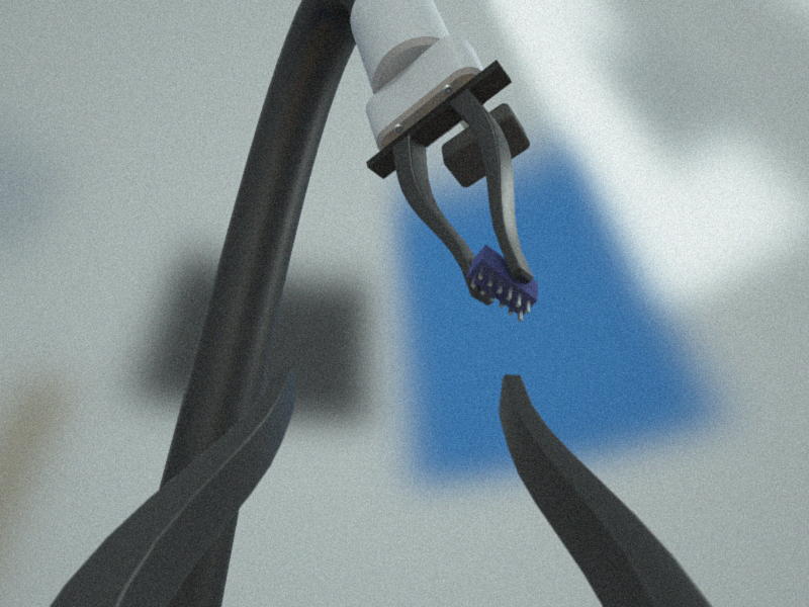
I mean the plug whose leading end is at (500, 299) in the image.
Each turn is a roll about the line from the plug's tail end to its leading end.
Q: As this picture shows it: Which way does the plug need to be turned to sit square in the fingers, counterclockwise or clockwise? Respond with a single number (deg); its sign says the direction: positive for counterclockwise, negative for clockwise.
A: -18
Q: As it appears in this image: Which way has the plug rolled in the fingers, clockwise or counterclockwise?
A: Counterclockwise
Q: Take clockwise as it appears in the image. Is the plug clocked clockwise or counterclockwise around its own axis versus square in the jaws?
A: Counterclockwise
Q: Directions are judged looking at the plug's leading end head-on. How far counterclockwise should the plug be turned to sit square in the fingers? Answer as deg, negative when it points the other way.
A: -18
